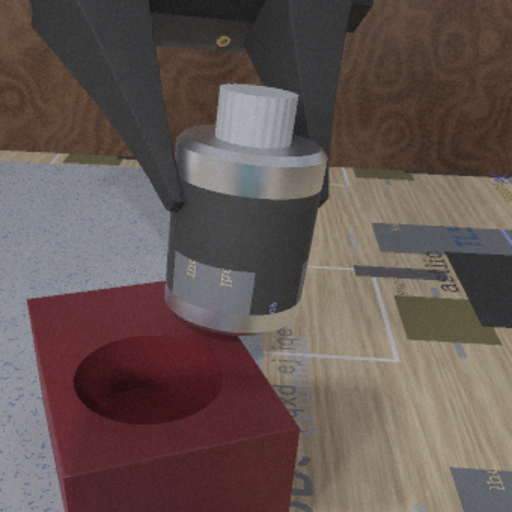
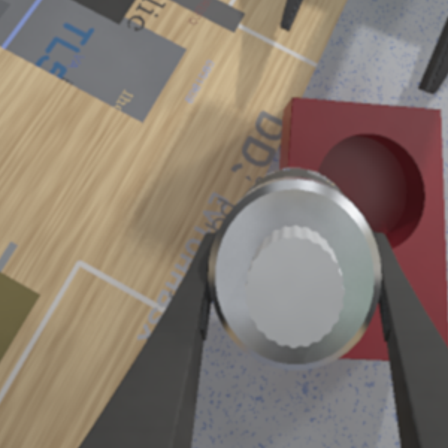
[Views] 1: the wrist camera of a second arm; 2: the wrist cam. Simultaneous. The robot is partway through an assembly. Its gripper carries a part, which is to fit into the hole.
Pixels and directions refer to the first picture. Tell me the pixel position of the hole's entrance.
(149, 375)
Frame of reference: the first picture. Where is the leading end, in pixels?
(230, 307)
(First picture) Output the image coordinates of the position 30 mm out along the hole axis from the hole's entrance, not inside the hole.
(145, 281)
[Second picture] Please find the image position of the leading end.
(294, 229)
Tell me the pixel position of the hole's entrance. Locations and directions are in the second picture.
(370, 190)
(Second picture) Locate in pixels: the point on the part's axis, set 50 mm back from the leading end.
(294, 273)
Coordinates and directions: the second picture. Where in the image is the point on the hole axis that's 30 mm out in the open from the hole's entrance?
(397, 197)
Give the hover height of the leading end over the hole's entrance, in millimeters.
10 mm
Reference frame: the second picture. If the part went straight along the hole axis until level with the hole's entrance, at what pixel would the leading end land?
(291, 225)
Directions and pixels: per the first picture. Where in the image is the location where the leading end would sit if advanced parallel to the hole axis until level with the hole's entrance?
(229, 334)
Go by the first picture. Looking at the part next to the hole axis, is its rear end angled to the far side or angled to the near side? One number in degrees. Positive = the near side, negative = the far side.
-4.7
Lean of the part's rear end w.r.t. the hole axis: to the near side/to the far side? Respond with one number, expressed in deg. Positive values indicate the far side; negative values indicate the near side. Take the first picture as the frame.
4.7
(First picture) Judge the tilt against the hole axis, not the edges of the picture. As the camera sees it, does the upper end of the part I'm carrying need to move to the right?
No
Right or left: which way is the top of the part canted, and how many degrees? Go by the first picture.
Right, 4.7 degrees
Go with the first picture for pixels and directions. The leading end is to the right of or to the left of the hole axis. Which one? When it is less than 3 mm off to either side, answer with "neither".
Right
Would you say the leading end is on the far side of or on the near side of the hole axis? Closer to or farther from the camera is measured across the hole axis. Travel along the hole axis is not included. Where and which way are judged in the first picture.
Far side
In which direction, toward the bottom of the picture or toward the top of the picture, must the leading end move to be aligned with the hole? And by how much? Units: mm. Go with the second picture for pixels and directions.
Up, 12 mm
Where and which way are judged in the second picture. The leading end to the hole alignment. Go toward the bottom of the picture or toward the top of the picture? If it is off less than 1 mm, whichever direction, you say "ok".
Up
